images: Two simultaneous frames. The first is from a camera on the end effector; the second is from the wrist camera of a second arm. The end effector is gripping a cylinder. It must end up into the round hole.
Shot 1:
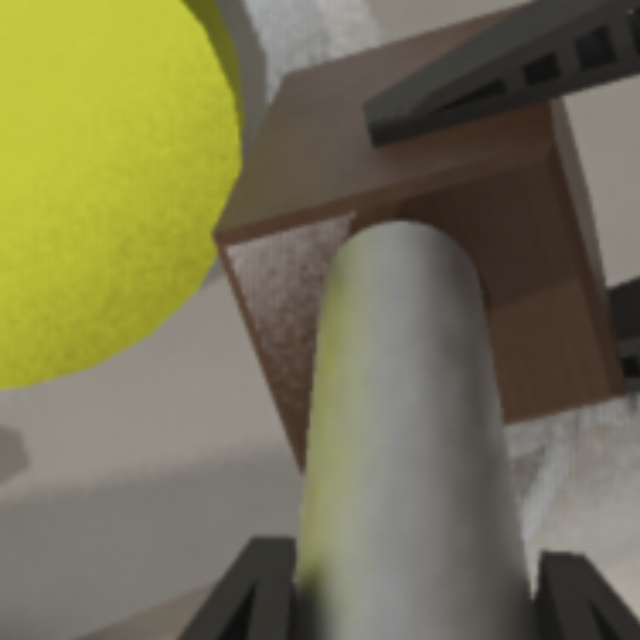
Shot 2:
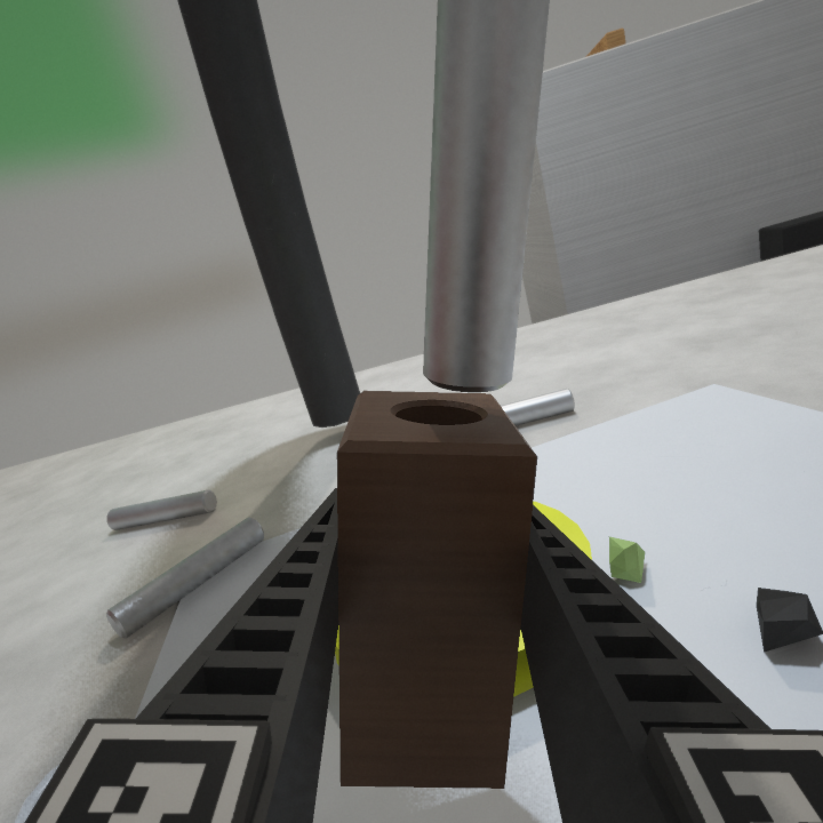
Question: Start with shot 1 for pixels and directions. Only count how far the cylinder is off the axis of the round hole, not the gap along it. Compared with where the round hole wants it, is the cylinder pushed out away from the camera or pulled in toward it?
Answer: Pulled in

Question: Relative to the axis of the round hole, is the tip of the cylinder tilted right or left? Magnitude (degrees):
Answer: 4° left

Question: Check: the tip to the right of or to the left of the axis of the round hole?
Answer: left

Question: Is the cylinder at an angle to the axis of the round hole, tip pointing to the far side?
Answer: yes
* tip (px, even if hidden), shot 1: (400, 292)
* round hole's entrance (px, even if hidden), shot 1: (405, 312)
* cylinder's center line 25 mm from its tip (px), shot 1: (404, 388)
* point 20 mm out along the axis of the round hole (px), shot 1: (396, 389)
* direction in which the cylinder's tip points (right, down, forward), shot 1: [0.01, -0.38, 0.93]
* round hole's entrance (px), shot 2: (438, 411)
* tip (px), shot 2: (466, 381)
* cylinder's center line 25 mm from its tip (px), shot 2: (475, 250)
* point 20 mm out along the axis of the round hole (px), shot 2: (443, 312)
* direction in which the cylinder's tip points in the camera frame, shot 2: [-0.03, 0.94, 0.34]
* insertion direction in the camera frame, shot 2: [-0.03, 0.96, 0.27]
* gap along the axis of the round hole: 6.6 mm
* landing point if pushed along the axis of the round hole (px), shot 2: (464, 413)
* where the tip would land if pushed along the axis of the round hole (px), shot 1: (403, 270)

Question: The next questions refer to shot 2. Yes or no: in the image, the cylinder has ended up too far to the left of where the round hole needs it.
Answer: No
